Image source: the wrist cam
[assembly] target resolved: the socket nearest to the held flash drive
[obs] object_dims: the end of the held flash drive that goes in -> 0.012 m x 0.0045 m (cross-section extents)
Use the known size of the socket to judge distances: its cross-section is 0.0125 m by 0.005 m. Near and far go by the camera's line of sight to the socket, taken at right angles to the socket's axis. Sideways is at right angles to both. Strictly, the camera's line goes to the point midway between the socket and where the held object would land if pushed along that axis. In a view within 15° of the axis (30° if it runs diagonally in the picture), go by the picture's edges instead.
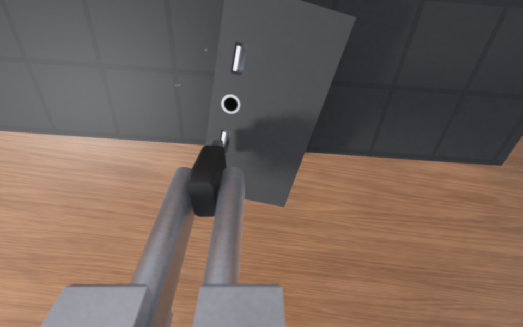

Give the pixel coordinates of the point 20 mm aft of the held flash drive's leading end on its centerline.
[211, 174]

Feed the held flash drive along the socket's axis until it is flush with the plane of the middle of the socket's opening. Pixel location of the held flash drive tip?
[223, 143]

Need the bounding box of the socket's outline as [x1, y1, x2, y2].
[217, 129, 231, 153]

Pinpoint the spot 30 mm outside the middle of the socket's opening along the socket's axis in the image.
[211, 171]

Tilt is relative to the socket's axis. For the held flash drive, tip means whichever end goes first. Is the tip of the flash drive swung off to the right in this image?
No.

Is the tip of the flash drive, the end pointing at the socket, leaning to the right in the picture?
No

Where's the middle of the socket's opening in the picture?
[224, 141]

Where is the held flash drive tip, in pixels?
[219, 151]

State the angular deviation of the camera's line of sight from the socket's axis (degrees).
25

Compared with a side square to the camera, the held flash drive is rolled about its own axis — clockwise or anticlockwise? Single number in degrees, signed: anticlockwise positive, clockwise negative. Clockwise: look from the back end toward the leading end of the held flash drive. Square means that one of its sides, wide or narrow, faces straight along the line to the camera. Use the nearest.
+22

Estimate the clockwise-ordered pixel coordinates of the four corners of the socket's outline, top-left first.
[221, 129], [231, 131], [227, 153], [217, 151]

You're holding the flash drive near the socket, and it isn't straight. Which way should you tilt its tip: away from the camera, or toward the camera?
away

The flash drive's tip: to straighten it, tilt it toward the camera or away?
Away, by 2°.

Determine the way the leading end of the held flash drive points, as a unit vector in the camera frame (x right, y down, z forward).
[0.00, -0.52, 0.85]

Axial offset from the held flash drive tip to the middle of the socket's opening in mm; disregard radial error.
9.8 mm

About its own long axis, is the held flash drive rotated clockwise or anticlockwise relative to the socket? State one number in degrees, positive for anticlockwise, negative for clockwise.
+14

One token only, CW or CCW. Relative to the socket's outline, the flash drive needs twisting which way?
CW

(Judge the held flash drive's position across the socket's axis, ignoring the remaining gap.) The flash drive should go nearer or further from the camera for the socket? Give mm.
Nearer, 1.1 mm.

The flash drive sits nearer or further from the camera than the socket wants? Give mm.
Further, 1.1 mm.

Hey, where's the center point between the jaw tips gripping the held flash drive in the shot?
[211, 180]

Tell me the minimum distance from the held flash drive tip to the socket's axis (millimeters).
1.1
